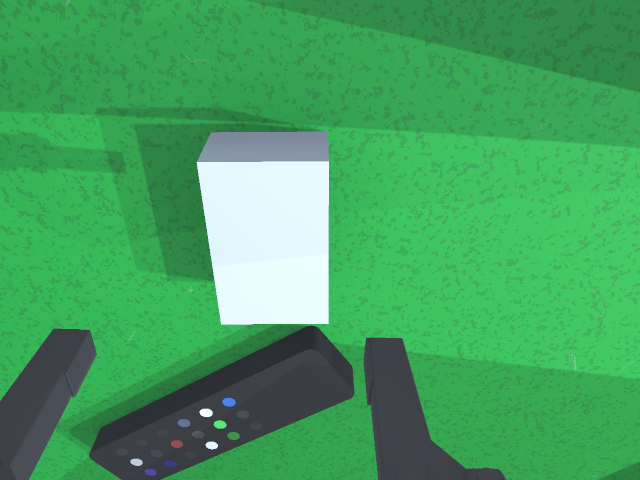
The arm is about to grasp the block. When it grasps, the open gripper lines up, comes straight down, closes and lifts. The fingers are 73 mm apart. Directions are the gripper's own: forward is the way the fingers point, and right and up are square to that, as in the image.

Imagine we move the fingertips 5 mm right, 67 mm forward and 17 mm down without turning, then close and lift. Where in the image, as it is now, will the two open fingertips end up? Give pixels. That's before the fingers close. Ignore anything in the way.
(178, 253) and (361, 259)

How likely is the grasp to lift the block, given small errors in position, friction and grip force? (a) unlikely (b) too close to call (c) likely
a

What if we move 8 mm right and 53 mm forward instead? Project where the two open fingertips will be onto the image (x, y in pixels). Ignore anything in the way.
(171, 236) and (374, 242)
